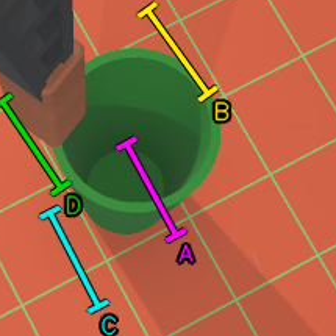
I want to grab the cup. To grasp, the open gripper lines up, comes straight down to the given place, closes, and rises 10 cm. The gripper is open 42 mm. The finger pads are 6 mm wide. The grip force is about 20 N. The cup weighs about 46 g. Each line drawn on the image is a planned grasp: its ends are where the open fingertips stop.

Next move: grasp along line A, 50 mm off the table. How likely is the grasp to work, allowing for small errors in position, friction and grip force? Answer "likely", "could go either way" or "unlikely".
likely
